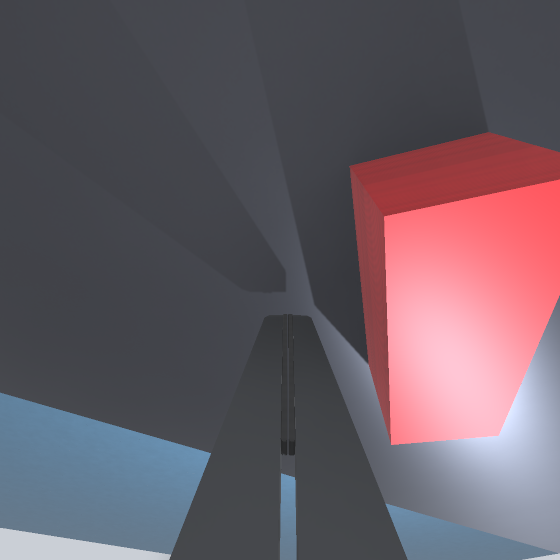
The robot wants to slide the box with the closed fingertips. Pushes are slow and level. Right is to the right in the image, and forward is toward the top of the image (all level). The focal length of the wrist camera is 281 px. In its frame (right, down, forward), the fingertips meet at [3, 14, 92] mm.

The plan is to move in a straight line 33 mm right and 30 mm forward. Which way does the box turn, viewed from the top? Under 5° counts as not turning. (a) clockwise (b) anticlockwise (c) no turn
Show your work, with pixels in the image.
The push goes from [287, 321] to [416, 241].
In the image, it goes mostly right.
The center of mass is at [431, 314]. Projected to the push's height, it's at [421, 297].
The push's line passes above the center of mass.
Pushing right, above the center of mass, turns it clockwise.
Answer: a

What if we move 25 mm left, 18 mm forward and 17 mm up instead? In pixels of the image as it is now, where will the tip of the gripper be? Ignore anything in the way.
[184, 316]

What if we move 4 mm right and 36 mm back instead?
[295, 386]

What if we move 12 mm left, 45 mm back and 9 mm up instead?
[256, 420]
